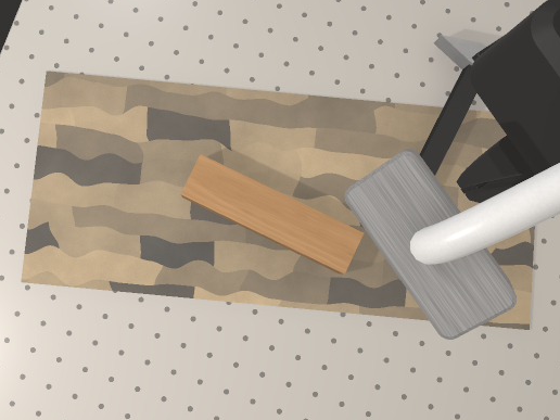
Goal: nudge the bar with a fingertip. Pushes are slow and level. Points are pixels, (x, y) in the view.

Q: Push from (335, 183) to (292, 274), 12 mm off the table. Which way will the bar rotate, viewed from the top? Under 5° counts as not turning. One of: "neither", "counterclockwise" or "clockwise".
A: clockwise
